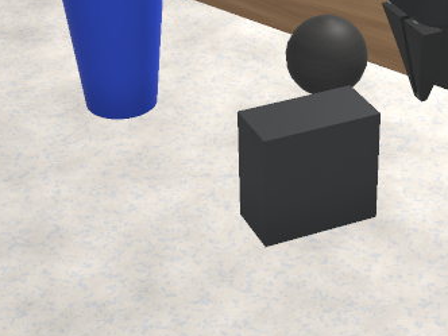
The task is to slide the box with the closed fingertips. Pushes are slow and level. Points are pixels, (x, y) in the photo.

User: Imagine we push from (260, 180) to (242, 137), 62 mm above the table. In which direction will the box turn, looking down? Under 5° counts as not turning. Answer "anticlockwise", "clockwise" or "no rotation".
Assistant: clockwise
